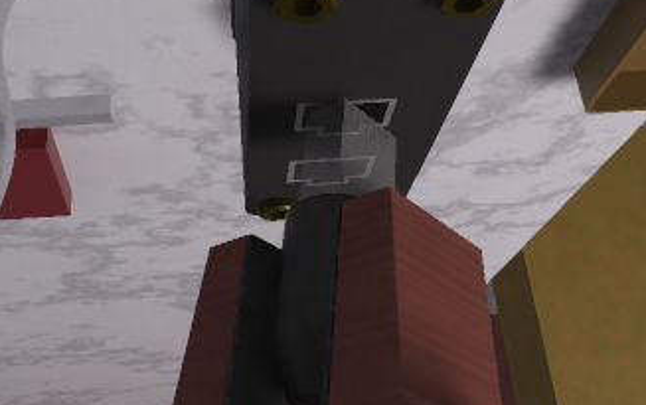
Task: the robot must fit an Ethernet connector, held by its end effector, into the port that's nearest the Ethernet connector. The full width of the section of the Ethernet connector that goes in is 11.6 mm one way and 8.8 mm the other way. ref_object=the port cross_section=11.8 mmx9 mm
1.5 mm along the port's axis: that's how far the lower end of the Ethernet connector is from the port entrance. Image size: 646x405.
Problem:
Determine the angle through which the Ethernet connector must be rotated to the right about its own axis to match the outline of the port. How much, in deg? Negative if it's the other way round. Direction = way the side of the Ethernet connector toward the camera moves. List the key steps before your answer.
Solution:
Across its tip, its midline runs from (328, 133) to (378, 114)
Matched to the port, that would run from (349, 140) to (356, 106)
So it's rolled about 45° to the right
Final answer: -45
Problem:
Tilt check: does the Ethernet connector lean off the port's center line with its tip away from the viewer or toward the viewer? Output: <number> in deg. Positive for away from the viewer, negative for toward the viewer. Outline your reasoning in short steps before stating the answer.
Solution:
Tip at (352, 124)
10 mm back along its center line: (348, 187)
If it were straight, that would be at (361, 191)
The difference has a component of 4.0 px toward the viewer
At about 2.66 px/mm, that's 4.0 / 2.66 = 1.5 mm
Its back end leans asin(1.5 / 10) = 9° that way, so its tip points away from the viewer
Final answer: 9
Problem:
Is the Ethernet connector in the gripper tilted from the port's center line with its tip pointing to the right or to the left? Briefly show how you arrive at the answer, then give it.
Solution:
Tip at (352, 124)
10 mm back along its center line: (348, 187)
If it were straight, that would be at (361, 191)
The difference has a component of 12.4 px to the left
At about 7.52 px/mm, that's 12.4 / 7.52 = 1.6 mm
Its back end leans asin(1.6 / 10) = 9° that way, so its tip points to the right
Final answer: right
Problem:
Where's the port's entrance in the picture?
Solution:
(344, 114)
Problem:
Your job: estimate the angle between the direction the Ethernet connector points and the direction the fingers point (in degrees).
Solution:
0°
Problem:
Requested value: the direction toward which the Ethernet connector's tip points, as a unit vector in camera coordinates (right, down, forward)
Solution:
[0.02, -0.80, 0.61]
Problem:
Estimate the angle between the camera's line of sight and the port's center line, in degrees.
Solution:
64°
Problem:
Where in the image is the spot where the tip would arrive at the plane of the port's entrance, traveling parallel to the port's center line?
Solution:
(351, 114)
